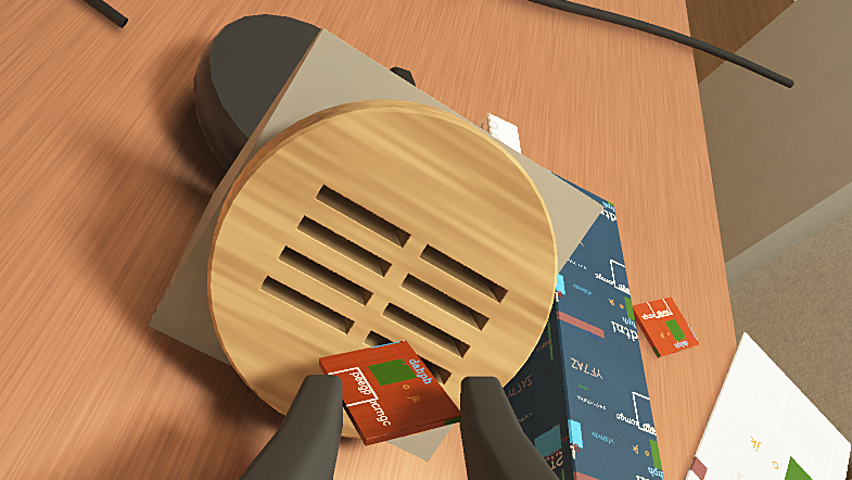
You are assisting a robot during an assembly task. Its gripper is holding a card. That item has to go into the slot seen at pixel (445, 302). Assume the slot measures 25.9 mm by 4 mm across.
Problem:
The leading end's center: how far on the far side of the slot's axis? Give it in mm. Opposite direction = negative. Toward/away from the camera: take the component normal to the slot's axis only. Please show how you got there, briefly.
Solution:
Leading end at (362, 351), slot at (445, 302)
Gap along the axis ≈ 4.8 mm
Pushed straight in, it lands at (361, 343)
Its miss has a component of 8.6 px away from the camera
Scale that way ≈ 3.46 px/mm
Offset = 8.6 / 3.46 = 2.5 mm
So: 2.5
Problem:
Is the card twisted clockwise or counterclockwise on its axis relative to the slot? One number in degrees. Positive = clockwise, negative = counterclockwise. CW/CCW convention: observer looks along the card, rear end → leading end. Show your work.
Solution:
Across its leading end, its midline runs from (318, 361) to (405, 343)
Matched to the slot, that would run from (325, 338) to (397, 364)
So it's rolled about 32° counterclockwise
So: -32
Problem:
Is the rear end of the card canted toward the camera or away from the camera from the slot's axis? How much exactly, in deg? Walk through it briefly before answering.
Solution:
If it were straight, the card would be seen about 26° from end-on
It's seen about 41° from end-on
Its rear end leans 41 - 26 = 15° away from the camera, so its leading end points toward the camera
So: Away, 15°
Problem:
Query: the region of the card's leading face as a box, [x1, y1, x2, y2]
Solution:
[318, 339, 405, 364]
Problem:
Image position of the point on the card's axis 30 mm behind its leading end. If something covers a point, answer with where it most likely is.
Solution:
(411, 424)
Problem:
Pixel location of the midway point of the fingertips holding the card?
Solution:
(401, 405)
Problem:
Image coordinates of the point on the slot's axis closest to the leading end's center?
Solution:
(448, 309)
